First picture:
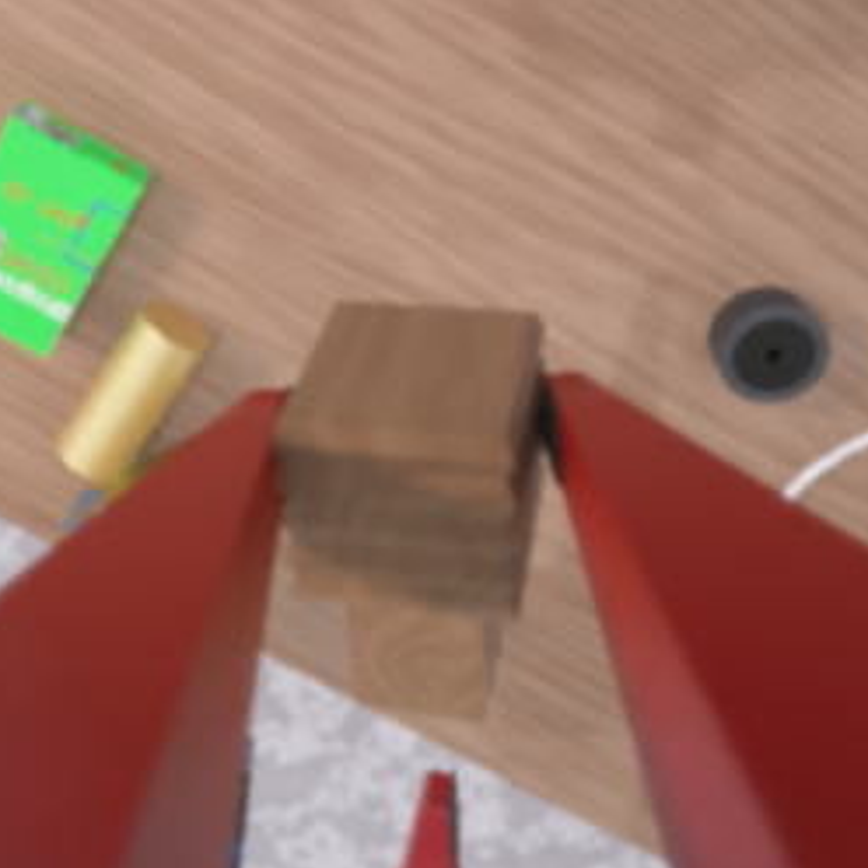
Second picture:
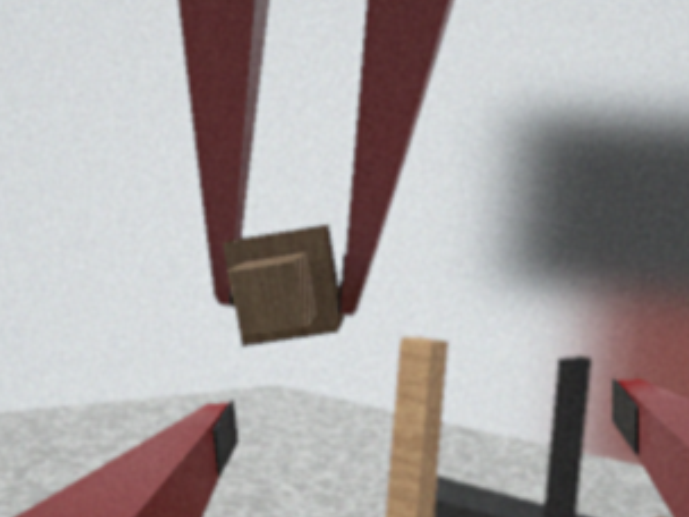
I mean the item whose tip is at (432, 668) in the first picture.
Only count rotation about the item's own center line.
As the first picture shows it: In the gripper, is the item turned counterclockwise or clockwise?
Clockwise
